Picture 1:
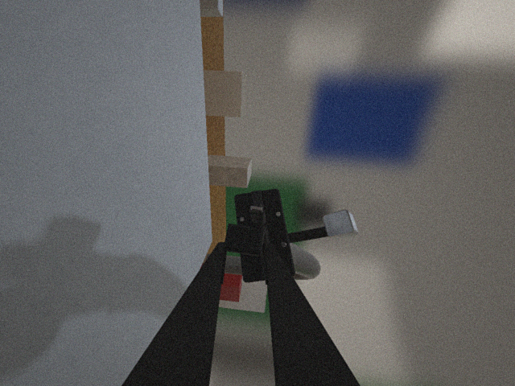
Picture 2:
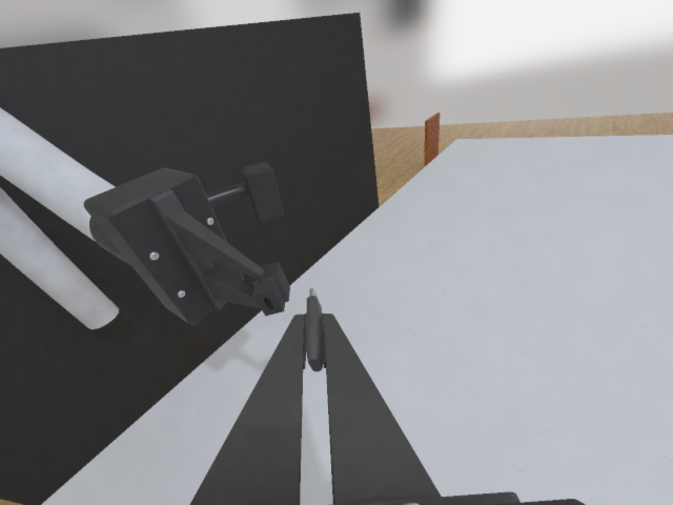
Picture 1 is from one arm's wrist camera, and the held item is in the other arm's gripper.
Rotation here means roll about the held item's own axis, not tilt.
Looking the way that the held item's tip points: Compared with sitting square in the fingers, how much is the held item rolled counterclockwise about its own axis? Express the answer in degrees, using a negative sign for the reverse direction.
+18.9
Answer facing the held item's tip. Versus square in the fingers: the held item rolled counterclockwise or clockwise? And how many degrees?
clockwise, 18.9°
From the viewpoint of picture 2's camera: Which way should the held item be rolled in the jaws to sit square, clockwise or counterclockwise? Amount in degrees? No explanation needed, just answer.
clockwise, 18.9°
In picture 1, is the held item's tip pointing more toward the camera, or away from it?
toward
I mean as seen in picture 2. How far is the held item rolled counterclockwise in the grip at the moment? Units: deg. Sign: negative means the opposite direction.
+18.9
